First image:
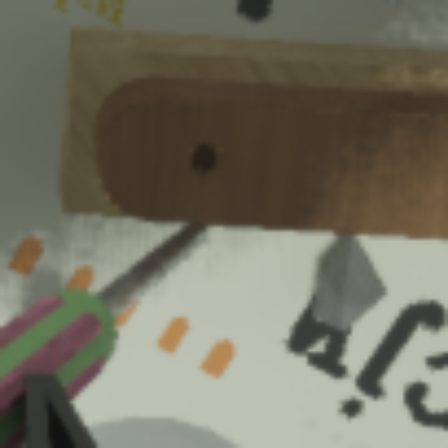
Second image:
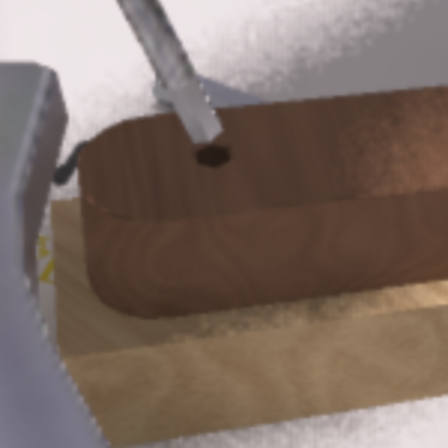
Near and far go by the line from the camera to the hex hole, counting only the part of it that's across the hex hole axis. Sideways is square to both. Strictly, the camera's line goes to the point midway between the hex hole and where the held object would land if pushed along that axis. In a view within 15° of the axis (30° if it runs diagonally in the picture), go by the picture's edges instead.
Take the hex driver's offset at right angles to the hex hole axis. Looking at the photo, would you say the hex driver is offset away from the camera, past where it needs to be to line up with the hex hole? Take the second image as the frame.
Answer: No
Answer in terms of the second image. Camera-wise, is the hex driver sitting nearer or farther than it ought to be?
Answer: nearer
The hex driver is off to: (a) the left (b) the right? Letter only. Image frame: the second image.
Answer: a
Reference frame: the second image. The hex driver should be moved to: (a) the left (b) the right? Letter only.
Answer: b
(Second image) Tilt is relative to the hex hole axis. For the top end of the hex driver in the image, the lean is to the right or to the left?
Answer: left
